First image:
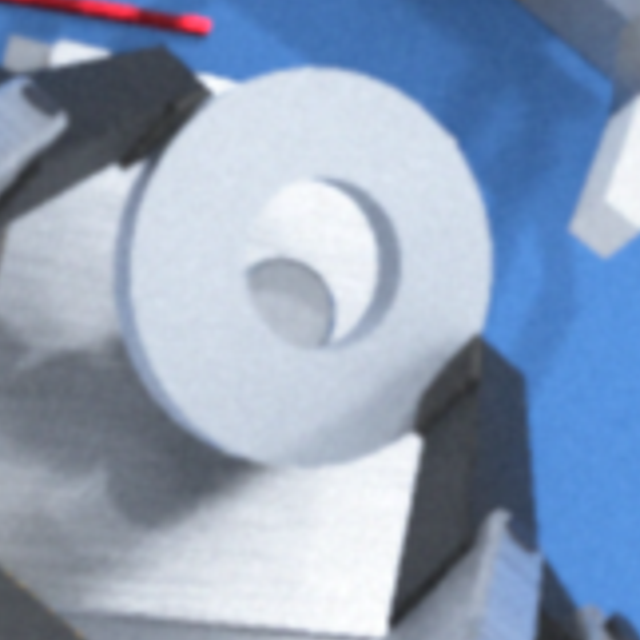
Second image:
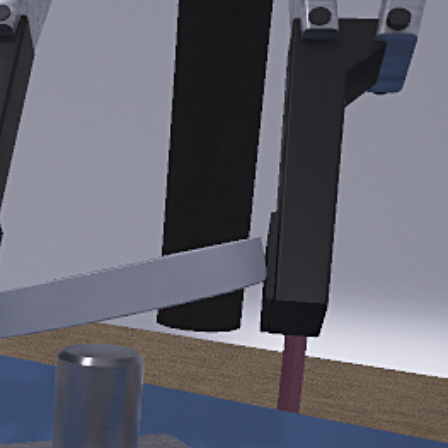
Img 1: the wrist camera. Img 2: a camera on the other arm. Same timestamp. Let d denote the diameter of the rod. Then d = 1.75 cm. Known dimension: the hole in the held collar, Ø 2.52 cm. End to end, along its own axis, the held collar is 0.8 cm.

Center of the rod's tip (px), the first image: (284, 310)
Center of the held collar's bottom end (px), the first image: (302, 264)
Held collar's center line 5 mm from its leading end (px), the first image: (317, 264)
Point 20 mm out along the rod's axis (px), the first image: (324, 279)
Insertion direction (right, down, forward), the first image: [-0.43, 0.36, 0.83]
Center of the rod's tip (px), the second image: (100, 350)
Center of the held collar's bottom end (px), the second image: (116, 308)
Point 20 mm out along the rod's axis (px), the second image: (107, 249)
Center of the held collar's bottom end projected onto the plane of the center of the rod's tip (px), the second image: (113, 355)
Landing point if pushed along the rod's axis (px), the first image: (285, 279)
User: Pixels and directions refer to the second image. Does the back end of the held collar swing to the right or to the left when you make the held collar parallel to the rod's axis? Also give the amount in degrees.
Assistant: Right, 15°
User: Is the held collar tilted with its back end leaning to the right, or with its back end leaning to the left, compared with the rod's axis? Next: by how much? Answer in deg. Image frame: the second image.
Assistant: Left, 15°
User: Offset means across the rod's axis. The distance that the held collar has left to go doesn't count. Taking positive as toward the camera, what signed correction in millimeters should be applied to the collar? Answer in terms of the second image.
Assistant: -4 mm
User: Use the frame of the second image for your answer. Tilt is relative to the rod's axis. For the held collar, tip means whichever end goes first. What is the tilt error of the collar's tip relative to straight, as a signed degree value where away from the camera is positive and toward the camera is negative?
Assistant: -6°
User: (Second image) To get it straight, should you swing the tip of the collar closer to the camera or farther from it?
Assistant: farther
